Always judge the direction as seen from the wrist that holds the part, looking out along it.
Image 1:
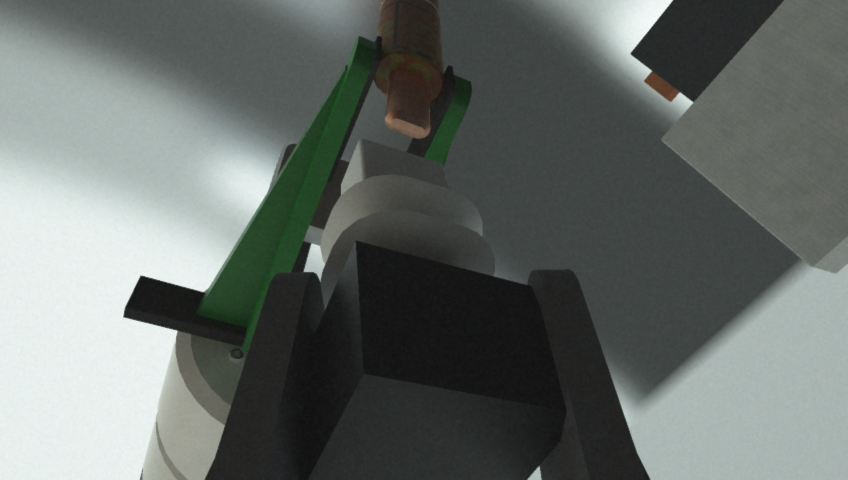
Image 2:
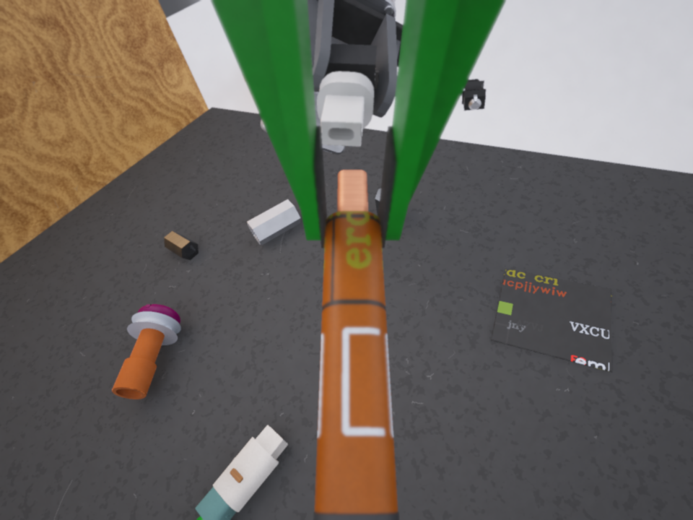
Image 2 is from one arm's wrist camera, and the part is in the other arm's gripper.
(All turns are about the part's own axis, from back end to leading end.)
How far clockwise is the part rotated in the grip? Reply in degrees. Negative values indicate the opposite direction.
+24
